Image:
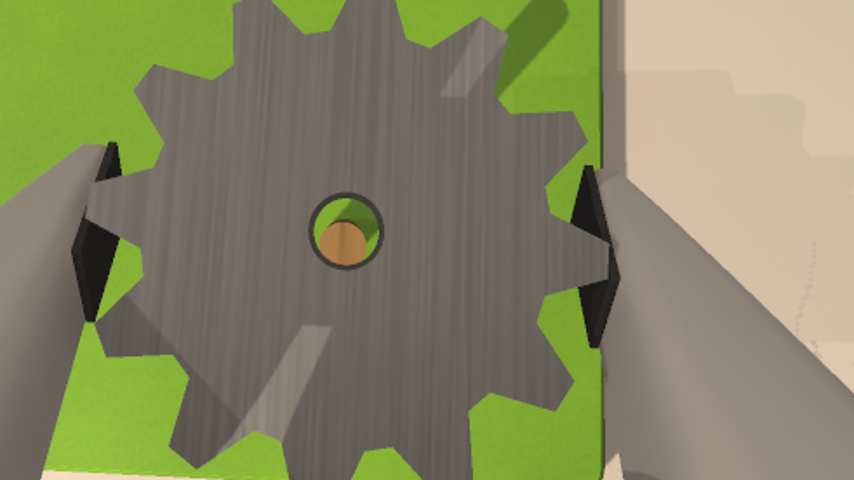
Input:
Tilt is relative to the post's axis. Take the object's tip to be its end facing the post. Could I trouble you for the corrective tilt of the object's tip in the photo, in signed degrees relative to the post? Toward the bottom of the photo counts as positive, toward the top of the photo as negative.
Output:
-2°
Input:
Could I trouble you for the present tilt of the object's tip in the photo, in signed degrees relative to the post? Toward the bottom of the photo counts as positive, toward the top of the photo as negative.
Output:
+2°
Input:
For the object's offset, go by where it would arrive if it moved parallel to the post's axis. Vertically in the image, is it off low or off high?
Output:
High
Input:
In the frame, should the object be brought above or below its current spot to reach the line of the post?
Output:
Below
